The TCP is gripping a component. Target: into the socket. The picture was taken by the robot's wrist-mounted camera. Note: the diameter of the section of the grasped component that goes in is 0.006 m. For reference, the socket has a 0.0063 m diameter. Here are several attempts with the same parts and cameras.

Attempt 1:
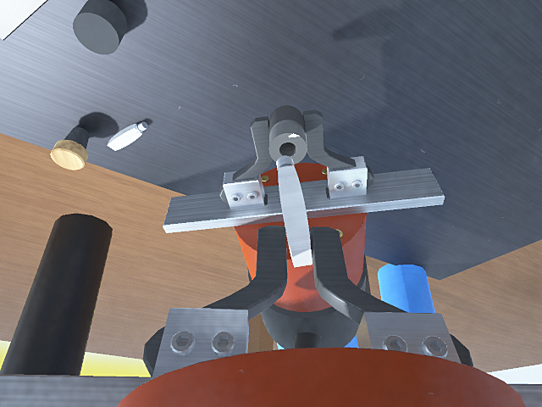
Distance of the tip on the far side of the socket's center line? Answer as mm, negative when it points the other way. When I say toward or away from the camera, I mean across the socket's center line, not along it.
0
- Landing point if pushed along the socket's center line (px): [284, 150]

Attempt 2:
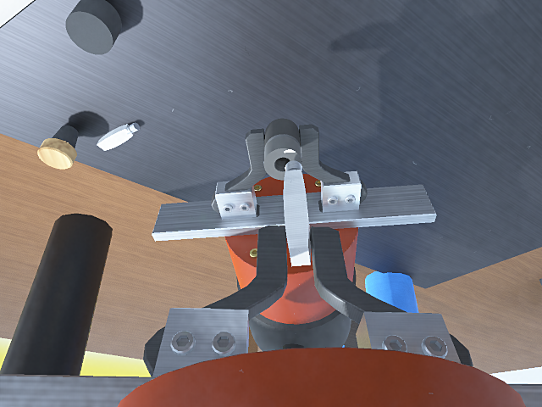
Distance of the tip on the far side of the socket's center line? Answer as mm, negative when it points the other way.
0
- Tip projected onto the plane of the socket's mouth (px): [293, 163]

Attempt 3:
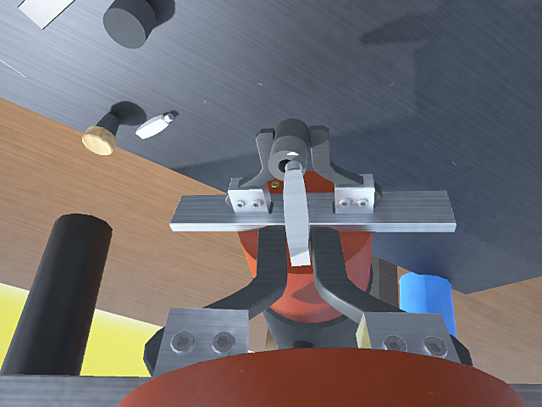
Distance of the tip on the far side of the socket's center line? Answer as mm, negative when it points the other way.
-1
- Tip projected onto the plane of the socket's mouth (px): [293, 165]

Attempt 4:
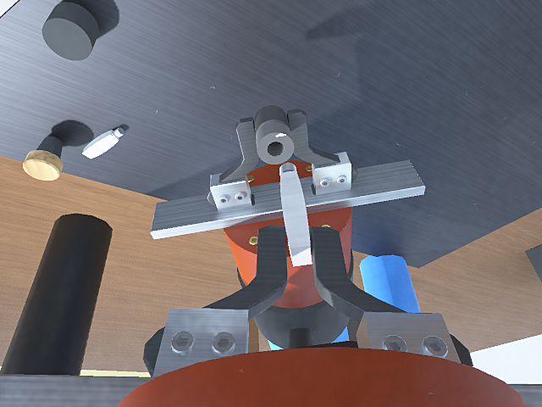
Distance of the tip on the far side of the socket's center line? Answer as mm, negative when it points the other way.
3
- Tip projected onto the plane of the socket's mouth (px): [284, 154]

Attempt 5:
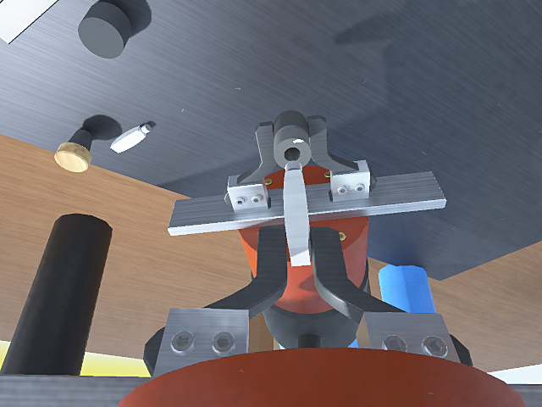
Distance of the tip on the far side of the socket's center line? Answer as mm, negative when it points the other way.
0
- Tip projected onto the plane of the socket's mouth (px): [292, 154]

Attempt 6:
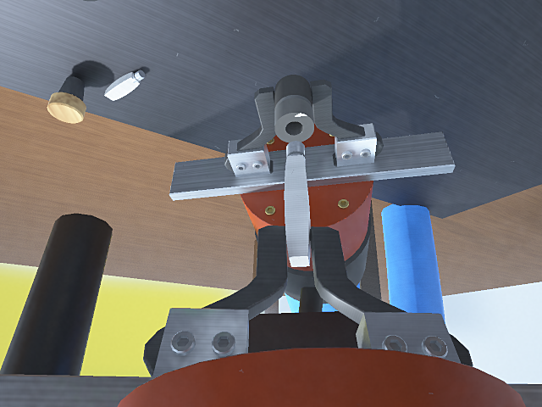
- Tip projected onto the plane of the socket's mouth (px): [294, 128]

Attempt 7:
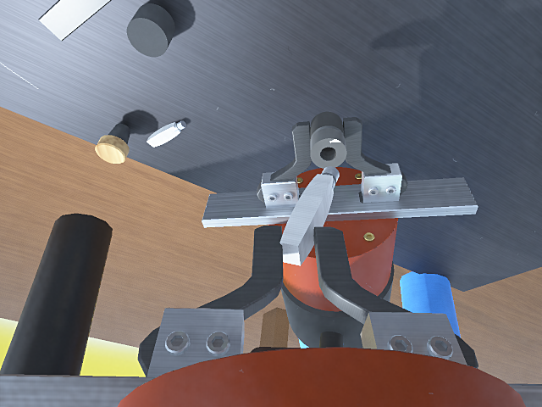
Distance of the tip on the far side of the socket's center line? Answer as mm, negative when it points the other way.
-2
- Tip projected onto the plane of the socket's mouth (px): [329, 150]

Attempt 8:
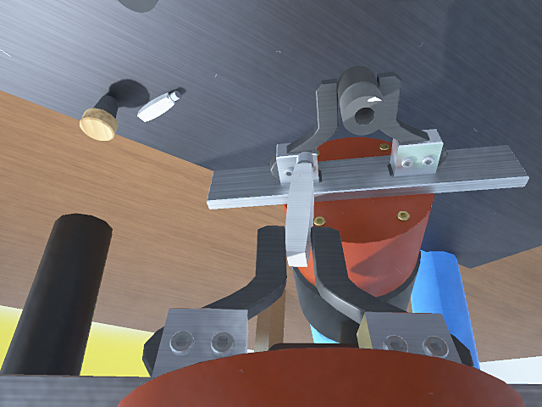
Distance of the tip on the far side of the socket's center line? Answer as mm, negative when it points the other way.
11
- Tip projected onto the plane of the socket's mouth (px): [305, 155]
